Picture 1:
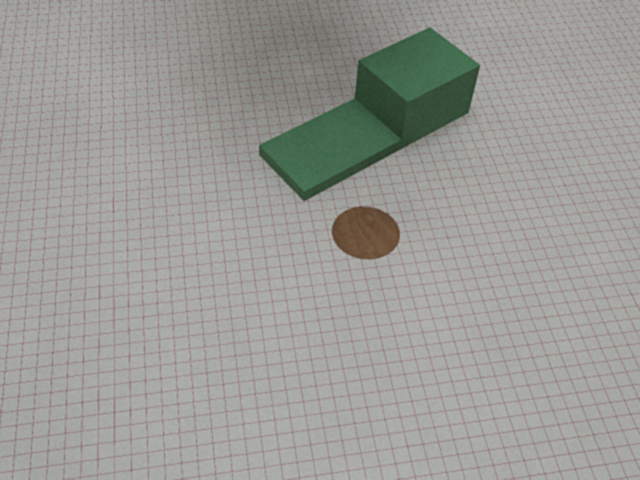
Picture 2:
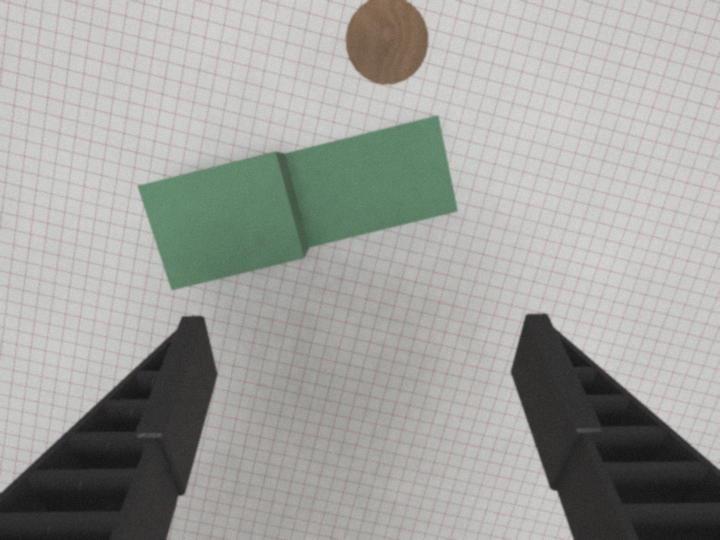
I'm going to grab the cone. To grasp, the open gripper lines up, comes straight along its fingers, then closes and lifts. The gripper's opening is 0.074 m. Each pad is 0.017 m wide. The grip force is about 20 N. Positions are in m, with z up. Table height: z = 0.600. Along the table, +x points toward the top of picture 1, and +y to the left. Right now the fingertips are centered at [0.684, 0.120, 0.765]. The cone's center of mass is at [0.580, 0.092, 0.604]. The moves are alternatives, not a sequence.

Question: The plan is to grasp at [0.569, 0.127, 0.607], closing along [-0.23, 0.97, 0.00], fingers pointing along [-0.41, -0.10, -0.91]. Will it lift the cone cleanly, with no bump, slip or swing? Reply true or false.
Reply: false

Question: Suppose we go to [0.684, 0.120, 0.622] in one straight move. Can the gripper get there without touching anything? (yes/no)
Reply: no

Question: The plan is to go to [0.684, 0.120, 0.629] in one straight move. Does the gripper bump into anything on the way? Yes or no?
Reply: Yes

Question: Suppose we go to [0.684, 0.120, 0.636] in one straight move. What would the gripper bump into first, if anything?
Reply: The stepped block
